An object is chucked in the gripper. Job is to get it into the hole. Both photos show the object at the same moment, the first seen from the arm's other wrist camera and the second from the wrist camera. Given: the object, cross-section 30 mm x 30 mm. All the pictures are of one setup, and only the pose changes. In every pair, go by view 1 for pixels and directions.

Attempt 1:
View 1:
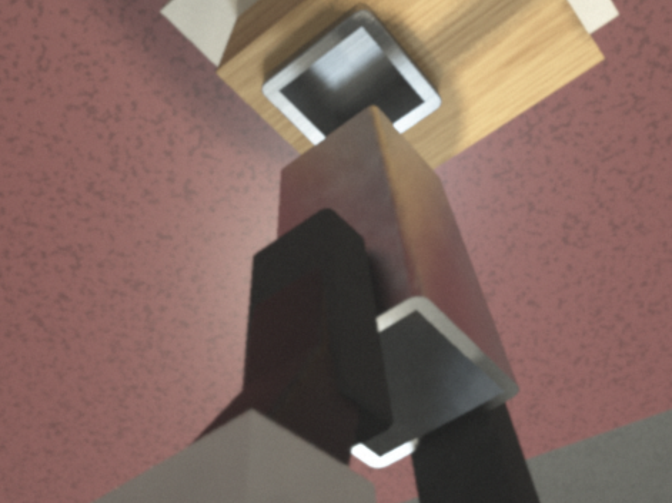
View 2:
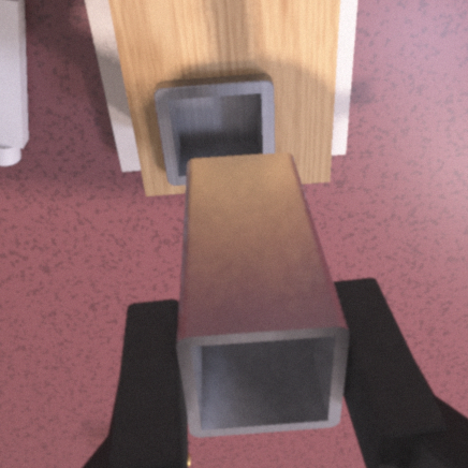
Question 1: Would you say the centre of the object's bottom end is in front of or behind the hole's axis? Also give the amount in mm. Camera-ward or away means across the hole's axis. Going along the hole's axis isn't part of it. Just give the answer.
behind, 7 mm
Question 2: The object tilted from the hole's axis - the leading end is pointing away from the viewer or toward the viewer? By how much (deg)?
away, 1°
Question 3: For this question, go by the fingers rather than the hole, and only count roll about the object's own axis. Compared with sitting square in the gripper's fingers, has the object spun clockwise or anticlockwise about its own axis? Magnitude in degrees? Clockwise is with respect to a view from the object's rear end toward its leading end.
0°

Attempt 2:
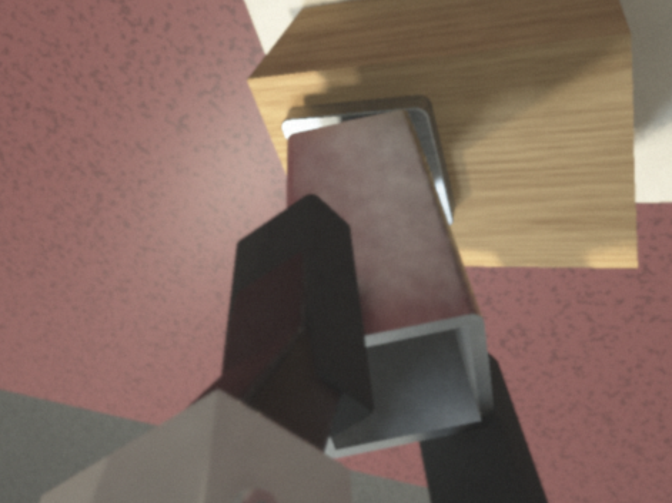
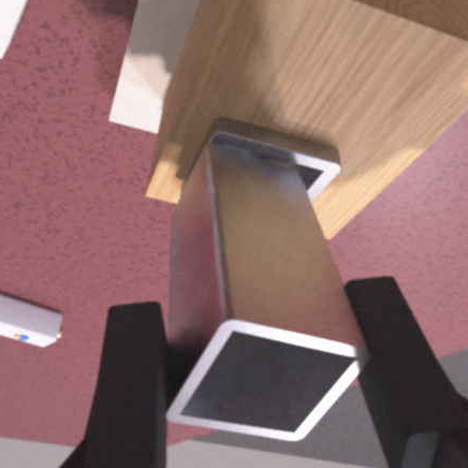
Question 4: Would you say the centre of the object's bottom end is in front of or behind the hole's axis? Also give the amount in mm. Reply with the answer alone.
in front, 7 mm
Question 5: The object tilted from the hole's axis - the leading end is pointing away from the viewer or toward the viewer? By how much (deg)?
away, 9°
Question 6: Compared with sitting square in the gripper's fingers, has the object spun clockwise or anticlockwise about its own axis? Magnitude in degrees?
clockwise, 27°

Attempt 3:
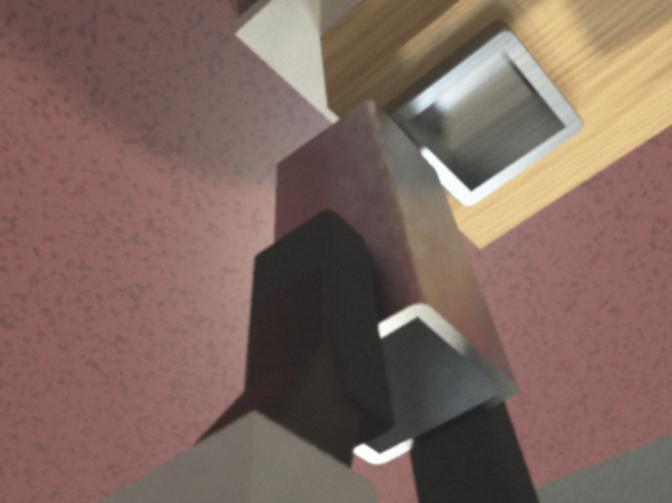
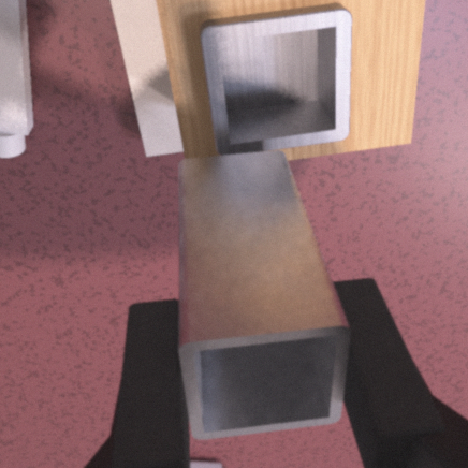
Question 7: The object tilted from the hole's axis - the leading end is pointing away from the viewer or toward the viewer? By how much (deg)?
0°
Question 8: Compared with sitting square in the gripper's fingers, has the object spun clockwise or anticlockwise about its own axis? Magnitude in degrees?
0°

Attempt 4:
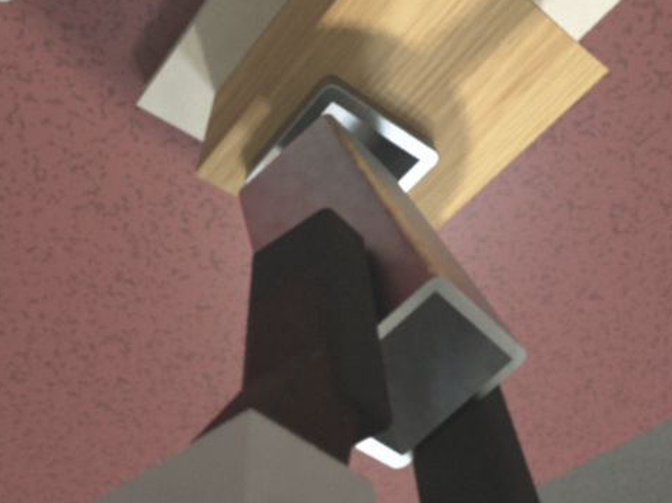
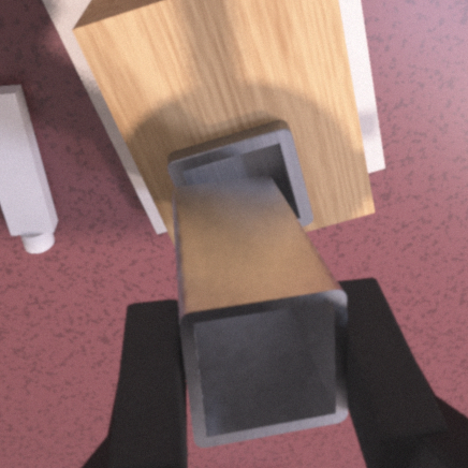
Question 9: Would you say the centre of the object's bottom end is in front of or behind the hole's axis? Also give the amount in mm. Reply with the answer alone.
in front, 4 mm
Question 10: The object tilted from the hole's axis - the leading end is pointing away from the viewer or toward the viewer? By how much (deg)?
away, 5°
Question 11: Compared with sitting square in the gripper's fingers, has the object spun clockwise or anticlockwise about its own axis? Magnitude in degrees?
0°
